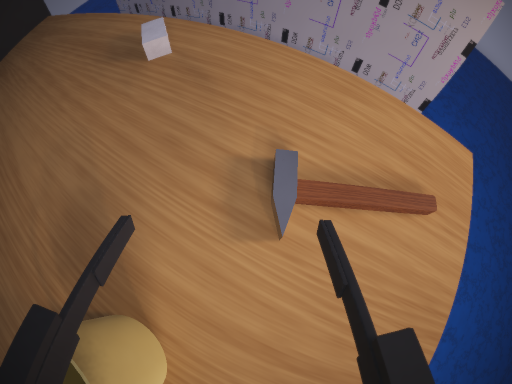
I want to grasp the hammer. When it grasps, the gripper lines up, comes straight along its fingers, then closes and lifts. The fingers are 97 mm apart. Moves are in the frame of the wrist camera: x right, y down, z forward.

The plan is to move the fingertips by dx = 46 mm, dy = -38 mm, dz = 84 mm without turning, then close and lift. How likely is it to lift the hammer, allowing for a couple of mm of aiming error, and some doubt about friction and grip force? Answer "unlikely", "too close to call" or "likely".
unlikely
